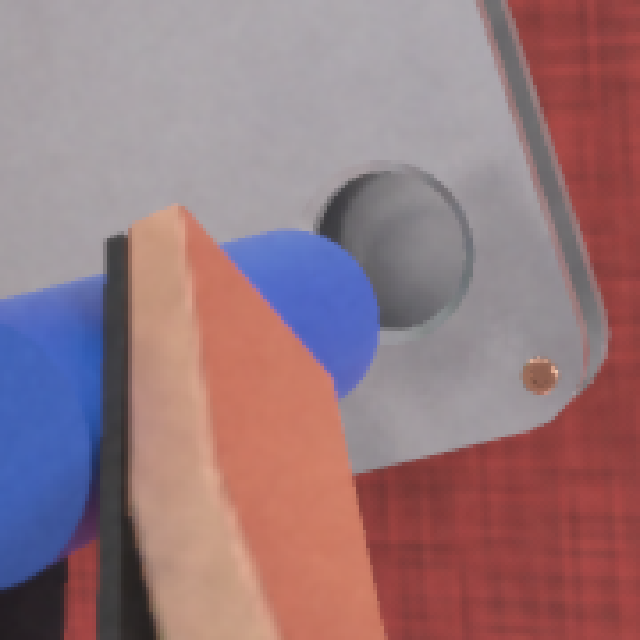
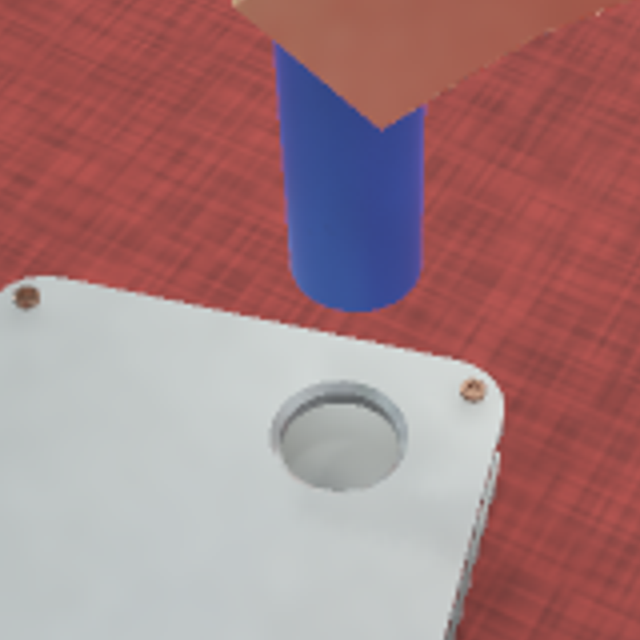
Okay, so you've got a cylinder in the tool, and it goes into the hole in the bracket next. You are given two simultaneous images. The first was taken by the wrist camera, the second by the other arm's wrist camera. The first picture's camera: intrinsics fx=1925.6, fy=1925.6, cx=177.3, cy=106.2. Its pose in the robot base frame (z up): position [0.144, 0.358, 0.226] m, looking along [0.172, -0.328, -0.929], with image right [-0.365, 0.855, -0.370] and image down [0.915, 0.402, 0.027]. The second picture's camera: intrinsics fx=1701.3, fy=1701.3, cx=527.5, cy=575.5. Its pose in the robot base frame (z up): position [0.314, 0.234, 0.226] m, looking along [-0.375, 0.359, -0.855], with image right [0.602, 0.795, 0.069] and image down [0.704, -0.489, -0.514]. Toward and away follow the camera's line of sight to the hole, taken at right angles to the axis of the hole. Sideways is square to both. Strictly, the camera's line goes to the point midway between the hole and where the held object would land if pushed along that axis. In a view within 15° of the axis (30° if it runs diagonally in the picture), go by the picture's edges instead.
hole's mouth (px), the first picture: (383, 252)
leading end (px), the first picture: (290, 320)
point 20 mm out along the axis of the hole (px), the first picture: (330, 271)
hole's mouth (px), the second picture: (339, 436)
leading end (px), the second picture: (356, 261)
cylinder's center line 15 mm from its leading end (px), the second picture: (353, 178)
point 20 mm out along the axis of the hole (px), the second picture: (335, 352)
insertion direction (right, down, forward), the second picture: [-0.07, 0.51, 0.85]
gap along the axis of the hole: 38.6 mm
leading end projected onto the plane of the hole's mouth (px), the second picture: (360, 434)
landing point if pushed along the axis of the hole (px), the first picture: (399, 275)
